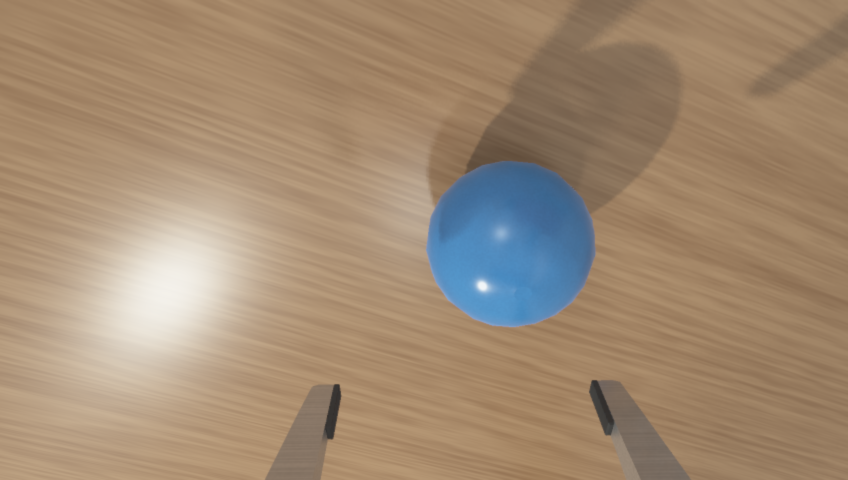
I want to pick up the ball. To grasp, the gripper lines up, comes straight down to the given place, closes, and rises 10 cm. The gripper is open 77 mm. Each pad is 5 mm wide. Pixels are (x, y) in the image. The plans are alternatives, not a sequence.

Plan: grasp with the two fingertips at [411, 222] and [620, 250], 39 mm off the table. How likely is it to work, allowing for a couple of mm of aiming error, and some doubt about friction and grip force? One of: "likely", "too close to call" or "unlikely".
too close to call

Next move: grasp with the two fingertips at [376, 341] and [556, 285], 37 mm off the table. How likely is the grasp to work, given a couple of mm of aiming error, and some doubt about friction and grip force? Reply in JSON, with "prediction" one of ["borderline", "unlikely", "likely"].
{"prediction": "unlikely"}

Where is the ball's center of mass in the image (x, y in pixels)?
[508, 243]

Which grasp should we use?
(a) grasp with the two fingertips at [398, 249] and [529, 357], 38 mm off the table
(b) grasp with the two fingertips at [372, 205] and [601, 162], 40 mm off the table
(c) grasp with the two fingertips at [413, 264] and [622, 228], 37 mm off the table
(c)

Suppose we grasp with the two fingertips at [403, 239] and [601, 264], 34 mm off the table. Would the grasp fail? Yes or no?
No
